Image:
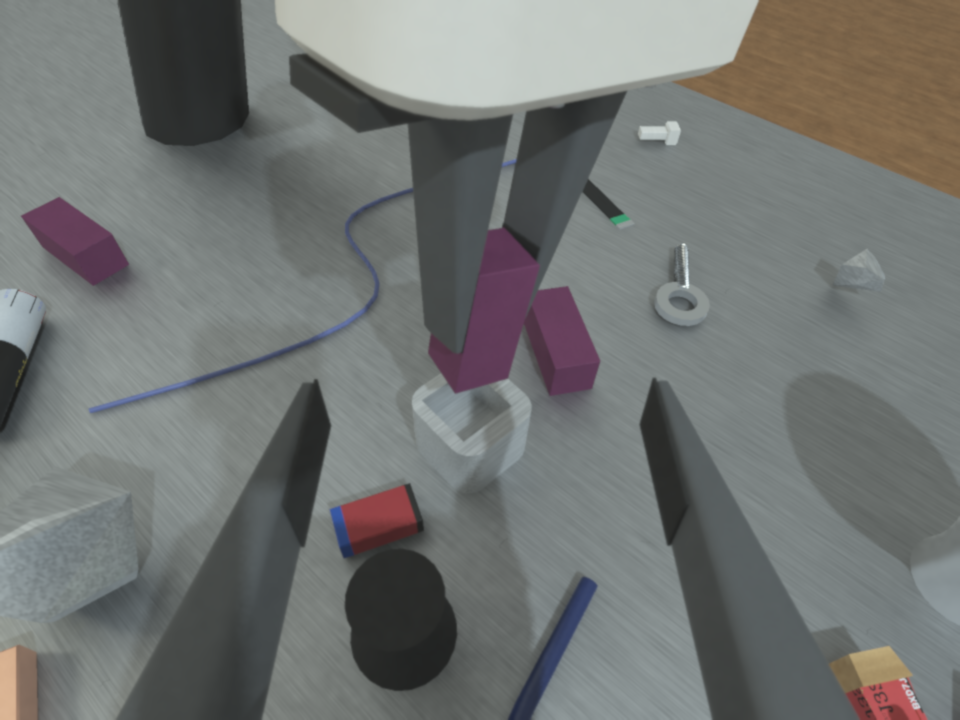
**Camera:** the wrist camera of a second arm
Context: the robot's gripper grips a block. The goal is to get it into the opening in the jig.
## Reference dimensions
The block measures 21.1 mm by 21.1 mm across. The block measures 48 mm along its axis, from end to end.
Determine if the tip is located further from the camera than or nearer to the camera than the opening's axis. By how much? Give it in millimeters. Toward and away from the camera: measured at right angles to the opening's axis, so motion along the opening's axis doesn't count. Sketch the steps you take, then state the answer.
Tip at (467, 366), opening at (466, 403)
Gap along the axis ≈ 29.9 mm
Pushed straight in, it lands at (466, 413)
Its miss has a component of 10.7 px nearer to the camera
Scale that way ≈ 2.11 px/mm
Offset = 10.7 / 2.11 = 5.1 mm
Answer: 5.1 mm nearer
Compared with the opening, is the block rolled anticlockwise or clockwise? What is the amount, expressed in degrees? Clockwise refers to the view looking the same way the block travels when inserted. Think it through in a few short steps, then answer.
Across its tip, its midline runs from (440, 373) to (493, 359)
Matched to the opening, that would run from (444, 378) to (488, 355)
So it's rolled about 14° clockwise
Answer: 14° clockwise
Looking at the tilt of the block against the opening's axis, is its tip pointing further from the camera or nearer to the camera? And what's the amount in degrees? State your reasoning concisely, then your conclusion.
If it were straight, the block would be seen about 38° from end-on
It's seen about 47° from end-on
Its top leans 47 - 38 = 9° further from the camera, so its tip points nearer to the camera
Answer: 9° nearer
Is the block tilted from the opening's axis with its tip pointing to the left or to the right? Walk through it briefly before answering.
Tip at (467, 366)
30 mm back along its center line: (481, 299)
If it were straight, that would be at (468, 307)
The difference has a component of 12.8 px to the right
At about 3.18 px/mm, that's 12.8 / 3.18 = 4.0 mm
Its top leans asin(4.0 / 30) = 8° that way, so its tip points to the left
Answer: left
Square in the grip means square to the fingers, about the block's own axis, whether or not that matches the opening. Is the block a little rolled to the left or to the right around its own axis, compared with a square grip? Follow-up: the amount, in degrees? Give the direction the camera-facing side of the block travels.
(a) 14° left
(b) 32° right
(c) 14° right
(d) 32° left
a
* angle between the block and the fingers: 0°
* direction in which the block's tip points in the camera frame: [-0.17, 0.71, 0.68]
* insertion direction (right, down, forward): [-0.04, 0.61, 0.79]
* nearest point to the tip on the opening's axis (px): (467, 355)
